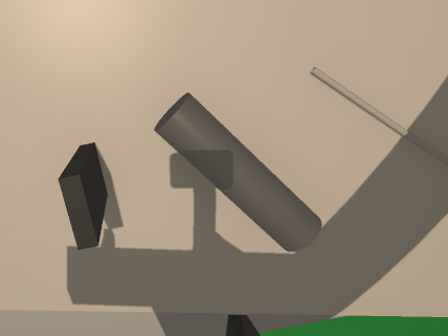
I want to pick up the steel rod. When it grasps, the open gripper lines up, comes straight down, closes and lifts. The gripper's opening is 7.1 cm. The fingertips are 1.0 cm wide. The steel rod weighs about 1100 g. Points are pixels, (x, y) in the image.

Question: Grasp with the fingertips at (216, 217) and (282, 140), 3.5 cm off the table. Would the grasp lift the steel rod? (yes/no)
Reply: no
